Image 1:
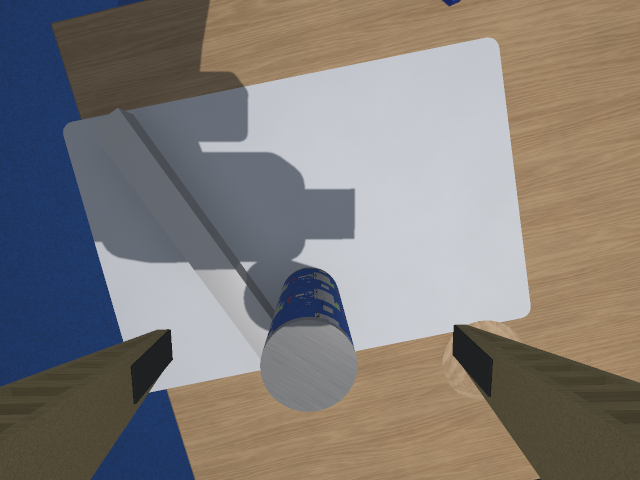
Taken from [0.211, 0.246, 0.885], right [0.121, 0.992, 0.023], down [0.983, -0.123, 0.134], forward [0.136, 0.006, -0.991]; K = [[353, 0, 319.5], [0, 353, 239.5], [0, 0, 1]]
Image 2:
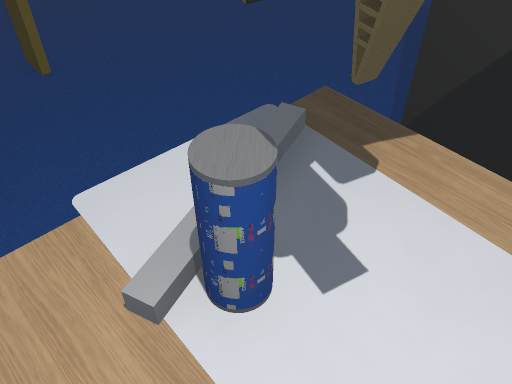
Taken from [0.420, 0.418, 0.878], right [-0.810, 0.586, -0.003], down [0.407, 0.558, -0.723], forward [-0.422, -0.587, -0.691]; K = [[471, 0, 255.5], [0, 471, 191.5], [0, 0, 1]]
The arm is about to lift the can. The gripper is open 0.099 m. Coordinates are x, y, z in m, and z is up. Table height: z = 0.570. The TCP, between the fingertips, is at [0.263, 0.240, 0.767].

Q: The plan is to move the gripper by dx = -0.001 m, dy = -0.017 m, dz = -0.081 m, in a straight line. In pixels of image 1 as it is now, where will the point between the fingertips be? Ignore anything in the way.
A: [283, 285]

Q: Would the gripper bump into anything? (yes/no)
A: no

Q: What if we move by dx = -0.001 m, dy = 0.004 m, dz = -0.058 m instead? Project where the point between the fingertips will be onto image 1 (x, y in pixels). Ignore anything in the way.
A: [319, 291]

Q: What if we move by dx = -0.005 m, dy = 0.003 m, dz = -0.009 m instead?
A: [319, 317]

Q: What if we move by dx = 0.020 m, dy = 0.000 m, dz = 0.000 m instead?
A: [320, 394]

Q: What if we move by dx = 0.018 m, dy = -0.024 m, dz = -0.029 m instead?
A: [263, 359]
